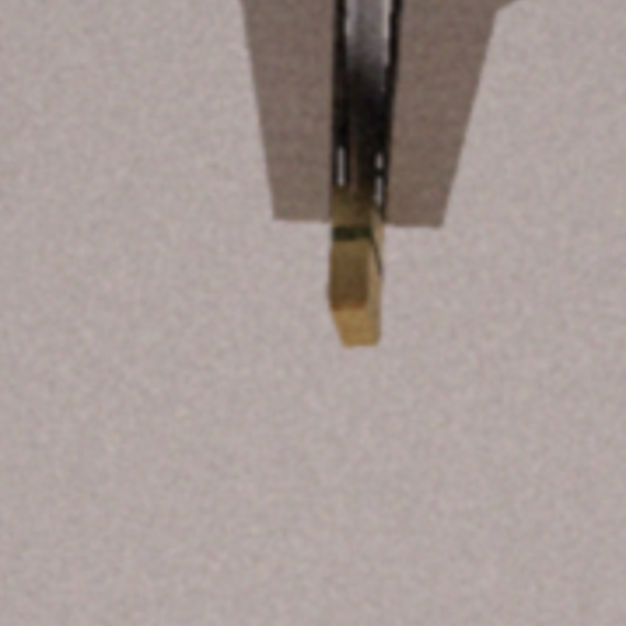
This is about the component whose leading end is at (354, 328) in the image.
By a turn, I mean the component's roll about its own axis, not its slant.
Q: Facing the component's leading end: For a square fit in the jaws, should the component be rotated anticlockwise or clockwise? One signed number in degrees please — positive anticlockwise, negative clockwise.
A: -10.7
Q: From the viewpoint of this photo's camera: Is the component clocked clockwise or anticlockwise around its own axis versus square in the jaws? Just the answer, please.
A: anticlockwise
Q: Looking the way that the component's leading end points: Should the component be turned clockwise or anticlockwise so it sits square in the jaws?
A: anticlockwise
